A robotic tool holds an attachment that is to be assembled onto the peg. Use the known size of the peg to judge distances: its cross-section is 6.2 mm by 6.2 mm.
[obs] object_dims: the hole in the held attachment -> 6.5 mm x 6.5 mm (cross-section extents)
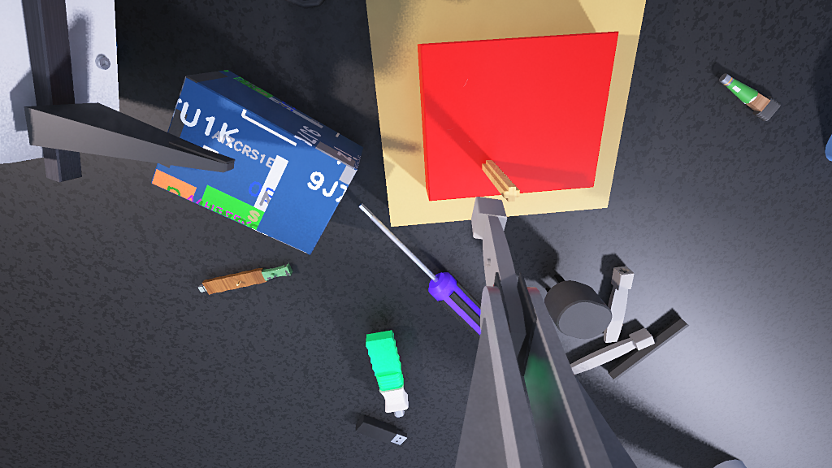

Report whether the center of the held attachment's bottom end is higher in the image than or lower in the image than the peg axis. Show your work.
Leading end at (486, 209), peg at (511, 194)
Gap along the axis ≈ 6.2 mm
Pushed straight on, it lands at (482, 203)
Its miss has a component of 8.5 px toward the bottom of the picture
Scale that way ≈ 2.35 px/mm
Offset = 8.5 / 2.35 = 3.6 mm
Final answer: Lower
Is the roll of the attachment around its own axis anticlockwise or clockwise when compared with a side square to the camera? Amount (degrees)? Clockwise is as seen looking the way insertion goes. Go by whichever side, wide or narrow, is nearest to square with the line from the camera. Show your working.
Across its leading end, its midline runs from (473, 207) to (499, 211)
Square to the camera, that would run from (473, 212) to (499, 207)
So it's rolled about 22° clockwise
Final answer: Clockwise, 22°
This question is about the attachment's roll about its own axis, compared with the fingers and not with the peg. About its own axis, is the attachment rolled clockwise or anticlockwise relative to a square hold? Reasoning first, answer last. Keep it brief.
Across its leading end, its midline runs from (473, 207) to (499, 211)
Square in the fingers, that would run from (473, 209) to (499, 210)
So it's rolled about 7° clockwise
Final answer: Clockwise
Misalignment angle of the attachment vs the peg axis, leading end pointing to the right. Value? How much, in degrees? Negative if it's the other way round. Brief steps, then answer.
Leading end at (486, 209)
50 mm back along its center line: (502, 293)
If it were straight, that would be at (529, 282)
The difference has a component of 25.0 px to the left
At about 3.64 px/mm, that's 25.0 / 3.64 = 6.9 mm
Its back end leans asin(6.9 / 50) = 8° that way, so its leading end points to the right
Final answer: 8
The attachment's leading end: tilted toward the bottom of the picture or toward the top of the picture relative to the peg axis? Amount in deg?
Up, 4°
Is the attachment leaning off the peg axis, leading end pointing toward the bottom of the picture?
No
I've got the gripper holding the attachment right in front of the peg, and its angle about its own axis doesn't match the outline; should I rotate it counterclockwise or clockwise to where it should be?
Rotate it 10° counterclockwise.
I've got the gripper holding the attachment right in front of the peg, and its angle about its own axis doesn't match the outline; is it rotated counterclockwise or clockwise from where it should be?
It's rotated 10° clockwise from where it should be.
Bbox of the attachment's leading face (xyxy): [470, 195, 502, 223]
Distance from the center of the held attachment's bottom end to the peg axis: 12.1 mm
